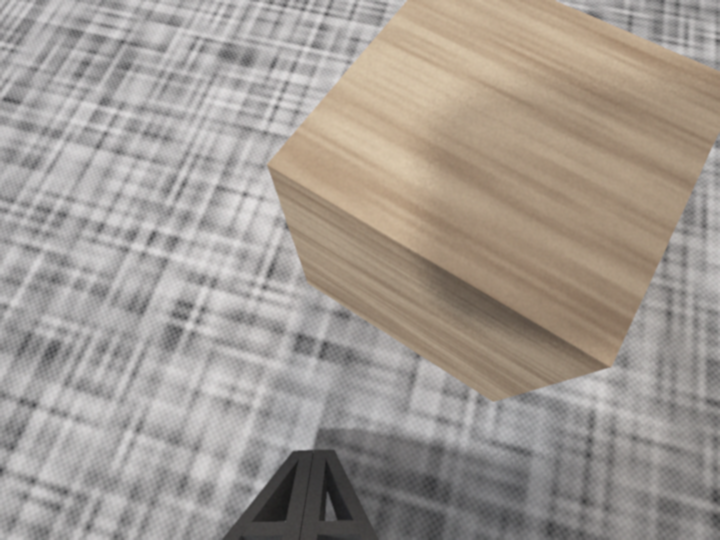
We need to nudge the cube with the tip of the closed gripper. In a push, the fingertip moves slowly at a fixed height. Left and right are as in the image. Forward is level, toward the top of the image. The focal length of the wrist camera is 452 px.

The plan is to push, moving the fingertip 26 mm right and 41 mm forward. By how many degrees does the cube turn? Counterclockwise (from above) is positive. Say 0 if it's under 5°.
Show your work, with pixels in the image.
The push goes from (314, 465) to (429, 279).
In the image, it goes mostly up.
The center of mass is at (473, 206). Projected to the push's height, it's at (454, 245).
The push's line passes through the center of mass.
Pushing up, through the center of mass, slides it with almost no turn.
Answer: 0

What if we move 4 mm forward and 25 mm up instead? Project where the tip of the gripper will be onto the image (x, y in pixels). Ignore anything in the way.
(300, 449)

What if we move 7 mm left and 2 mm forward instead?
(280, 453)
